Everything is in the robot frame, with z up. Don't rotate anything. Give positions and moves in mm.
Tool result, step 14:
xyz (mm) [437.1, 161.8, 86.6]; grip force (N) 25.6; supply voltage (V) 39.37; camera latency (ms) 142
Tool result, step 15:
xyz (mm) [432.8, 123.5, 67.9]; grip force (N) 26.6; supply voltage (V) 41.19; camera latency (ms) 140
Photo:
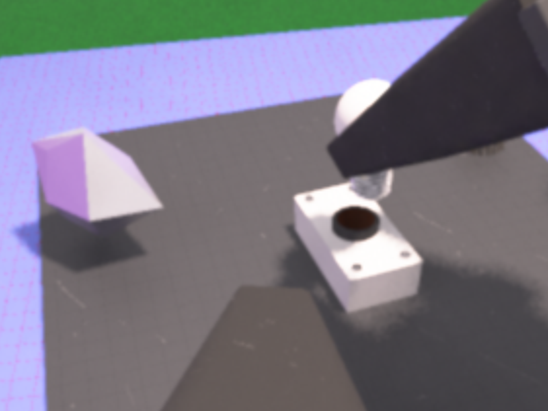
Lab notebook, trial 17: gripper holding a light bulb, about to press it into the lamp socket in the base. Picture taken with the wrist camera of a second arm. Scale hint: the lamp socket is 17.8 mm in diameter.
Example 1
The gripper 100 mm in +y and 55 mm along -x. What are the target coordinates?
[377.8, 223.5, 67.9]
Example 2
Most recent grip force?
26.6 N
